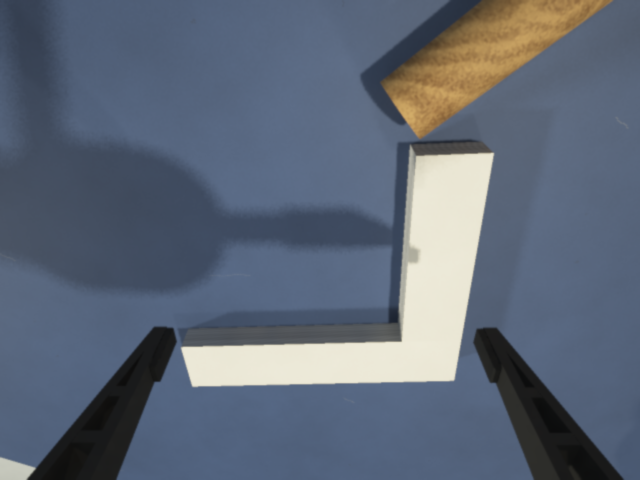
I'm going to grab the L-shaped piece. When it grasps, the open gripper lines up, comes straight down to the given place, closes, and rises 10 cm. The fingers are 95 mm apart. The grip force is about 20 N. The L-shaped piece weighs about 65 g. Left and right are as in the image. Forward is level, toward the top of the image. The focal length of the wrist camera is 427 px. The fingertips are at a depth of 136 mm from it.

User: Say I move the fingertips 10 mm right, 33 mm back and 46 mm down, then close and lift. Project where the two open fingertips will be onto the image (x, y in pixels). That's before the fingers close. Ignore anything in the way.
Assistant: (240, 316) and (451, 317)

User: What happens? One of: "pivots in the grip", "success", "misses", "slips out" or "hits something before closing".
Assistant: hits something before closing

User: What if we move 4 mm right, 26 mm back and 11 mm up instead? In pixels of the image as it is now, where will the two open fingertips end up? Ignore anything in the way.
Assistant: (192, 415) and (481, 417)

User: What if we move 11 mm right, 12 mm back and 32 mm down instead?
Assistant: (233, 299) and (473, 299)

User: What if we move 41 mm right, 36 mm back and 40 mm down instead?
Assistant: (309, 331) and (525, 332)

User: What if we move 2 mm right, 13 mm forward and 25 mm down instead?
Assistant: (195, 257) and (465, 257)
